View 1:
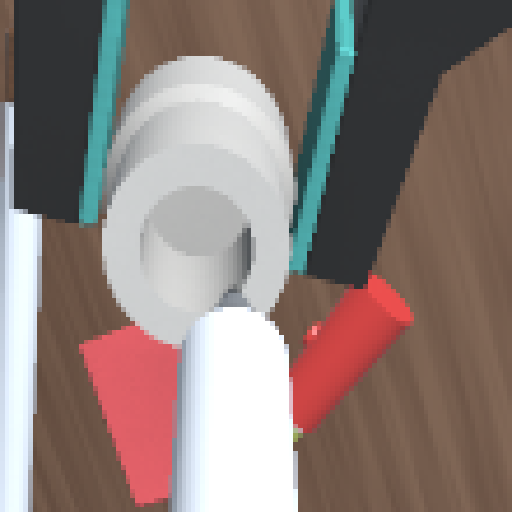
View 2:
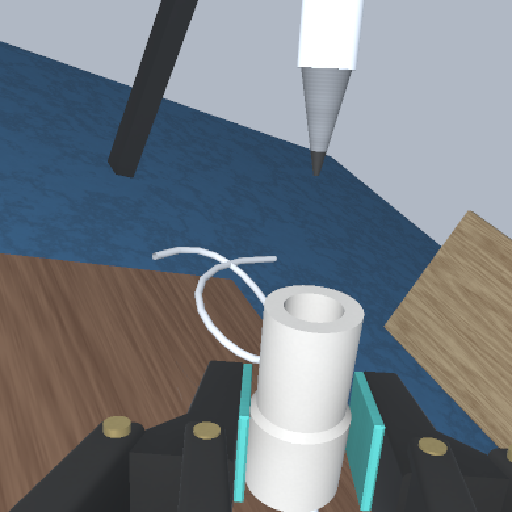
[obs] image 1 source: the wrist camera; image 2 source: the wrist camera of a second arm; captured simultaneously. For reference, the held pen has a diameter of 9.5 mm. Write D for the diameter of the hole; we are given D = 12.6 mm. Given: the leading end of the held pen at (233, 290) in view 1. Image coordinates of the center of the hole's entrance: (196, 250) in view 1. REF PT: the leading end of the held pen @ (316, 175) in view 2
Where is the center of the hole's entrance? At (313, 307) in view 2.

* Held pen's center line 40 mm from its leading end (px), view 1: (233, 490)
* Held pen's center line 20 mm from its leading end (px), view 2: (328, 47)
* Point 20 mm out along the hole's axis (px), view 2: (326, 213)
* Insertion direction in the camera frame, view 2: [-0.06, 0.86, 0.50]
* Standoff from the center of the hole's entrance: 27.9 mm
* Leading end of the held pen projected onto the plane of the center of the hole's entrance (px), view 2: (299, 315)
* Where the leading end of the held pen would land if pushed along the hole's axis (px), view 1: (231, 219)
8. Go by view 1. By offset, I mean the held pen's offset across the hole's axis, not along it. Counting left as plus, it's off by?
-3.9 mm
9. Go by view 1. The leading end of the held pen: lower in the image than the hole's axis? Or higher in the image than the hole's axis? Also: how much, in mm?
Higher, 3.0 mm
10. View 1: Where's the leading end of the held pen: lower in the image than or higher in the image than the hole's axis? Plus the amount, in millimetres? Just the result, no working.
Higher, 3.0 mm
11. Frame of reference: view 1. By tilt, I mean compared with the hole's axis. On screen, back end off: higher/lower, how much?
Lower, 5.5°
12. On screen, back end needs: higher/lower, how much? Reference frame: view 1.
Higher, 5.5°
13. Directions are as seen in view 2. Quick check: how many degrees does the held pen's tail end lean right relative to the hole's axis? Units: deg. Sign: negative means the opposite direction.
-1.4
